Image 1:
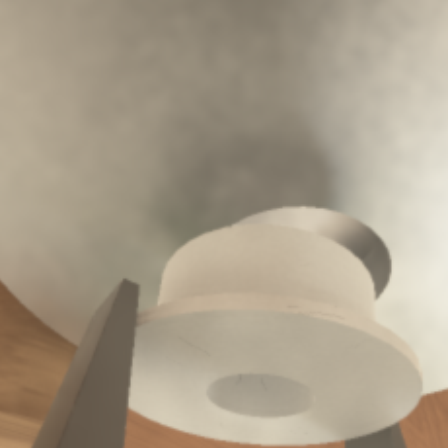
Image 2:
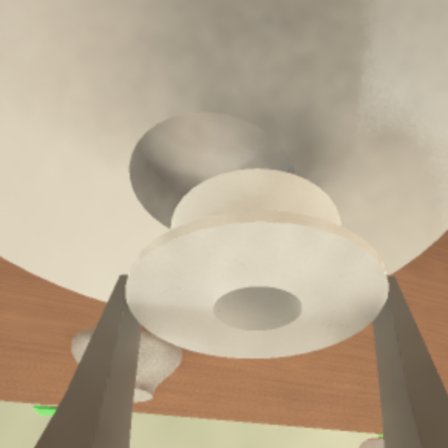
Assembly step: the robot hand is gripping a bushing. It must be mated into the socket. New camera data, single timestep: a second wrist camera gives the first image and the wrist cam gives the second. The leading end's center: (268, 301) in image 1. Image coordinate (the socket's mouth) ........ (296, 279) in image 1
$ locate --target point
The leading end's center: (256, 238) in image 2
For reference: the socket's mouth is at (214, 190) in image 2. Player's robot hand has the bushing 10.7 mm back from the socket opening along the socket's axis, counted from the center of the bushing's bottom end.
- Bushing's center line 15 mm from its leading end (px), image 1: (262, 384)
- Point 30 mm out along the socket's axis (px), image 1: (296, 428)
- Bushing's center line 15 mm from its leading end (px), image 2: (257, 300)
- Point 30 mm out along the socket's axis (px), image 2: (205, 314)
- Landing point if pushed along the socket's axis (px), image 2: (256, 199)
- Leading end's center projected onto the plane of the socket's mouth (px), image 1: (269, 250)
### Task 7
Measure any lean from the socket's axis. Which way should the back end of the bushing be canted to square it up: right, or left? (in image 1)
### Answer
It should be canted right.
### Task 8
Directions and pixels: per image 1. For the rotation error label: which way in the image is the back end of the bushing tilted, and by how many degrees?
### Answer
Left, 2°
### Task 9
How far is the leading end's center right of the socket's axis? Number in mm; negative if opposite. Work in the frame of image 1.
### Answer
-5.0
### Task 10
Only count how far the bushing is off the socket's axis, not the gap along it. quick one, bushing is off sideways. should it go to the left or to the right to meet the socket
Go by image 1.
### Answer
to the right
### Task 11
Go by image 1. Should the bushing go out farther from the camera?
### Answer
Yes
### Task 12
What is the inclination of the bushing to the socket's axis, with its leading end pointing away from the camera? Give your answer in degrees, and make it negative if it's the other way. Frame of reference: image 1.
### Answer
0
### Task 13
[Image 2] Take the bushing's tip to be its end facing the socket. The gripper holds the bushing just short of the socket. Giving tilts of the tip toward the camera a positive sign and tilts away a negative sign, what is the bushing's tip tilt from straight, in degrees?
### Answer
-2°
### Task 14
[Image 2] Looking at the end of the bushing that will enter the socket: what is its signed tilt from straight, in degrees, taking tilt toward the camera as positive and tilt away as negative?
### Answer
-2°
